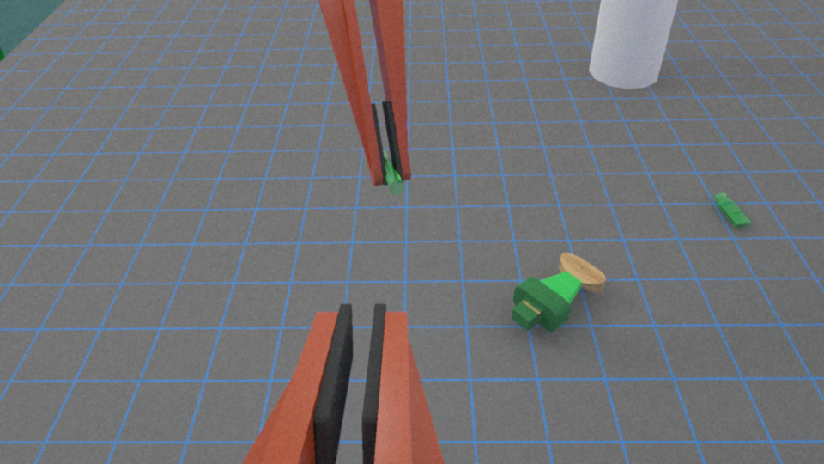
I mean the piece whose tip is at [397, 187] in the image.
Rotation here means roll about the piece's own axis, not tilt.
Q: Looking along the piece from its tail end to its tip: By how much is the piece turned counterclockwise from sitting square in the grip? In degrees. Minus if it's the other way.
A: -14
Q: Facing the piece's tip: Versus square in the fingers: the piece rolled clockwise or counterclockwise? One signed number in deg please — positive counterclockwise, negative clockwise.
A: 14
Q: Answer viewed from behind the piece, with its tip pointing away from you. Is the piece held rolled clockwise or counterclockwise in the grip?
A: clockwise
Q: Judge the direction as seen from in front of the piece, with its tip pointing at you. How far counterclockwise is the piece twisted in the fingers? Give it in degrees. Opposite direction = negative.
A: 14
